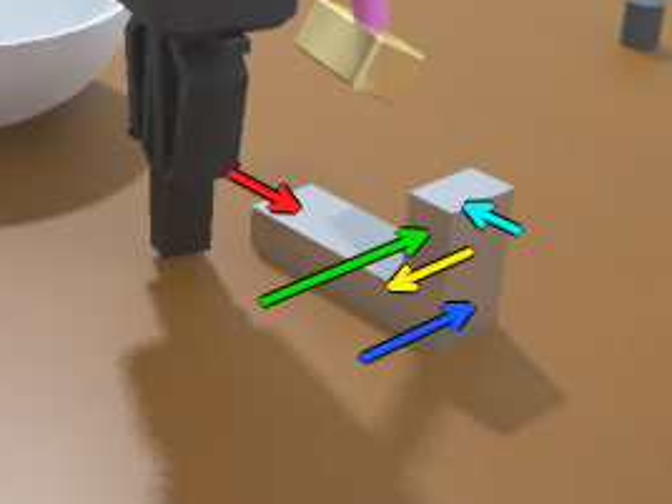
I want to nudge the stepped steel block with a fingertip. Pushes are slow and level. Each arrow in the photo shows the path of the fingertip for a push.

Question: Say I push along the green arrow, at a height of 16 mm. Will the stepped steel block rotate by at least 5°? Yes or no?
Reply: Yes
